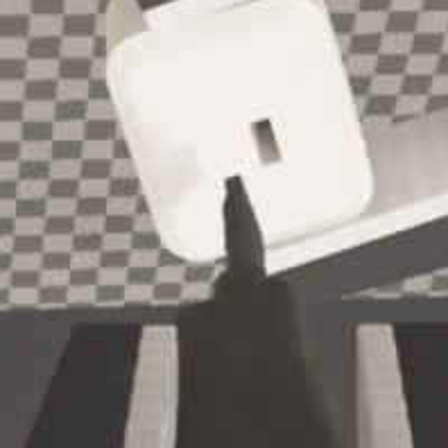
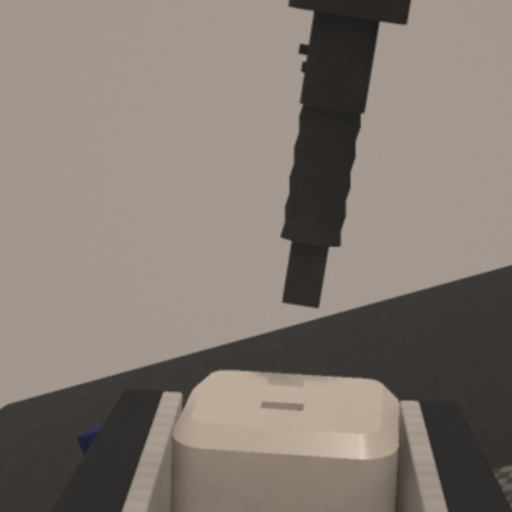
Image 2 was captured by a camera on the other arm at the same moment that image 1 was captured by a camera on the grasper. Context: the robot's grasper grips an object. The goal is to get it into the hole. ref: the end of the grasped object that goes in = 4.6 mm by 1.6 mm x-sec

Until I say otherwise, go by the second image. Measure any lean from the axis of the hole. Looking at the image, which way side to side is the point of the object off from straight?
Left

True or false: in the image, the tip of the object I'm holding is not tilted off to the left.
False

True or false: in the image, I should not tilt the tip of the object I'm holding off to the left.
True

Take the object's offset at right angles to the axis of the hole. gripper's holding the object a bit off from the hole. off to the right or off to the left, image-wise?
to the right

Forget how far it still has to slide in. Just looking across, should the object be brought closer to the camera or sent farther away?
closer

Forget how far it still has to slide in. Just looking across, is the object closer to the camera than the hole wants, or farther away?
farther away

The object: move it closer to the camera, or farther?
Closer
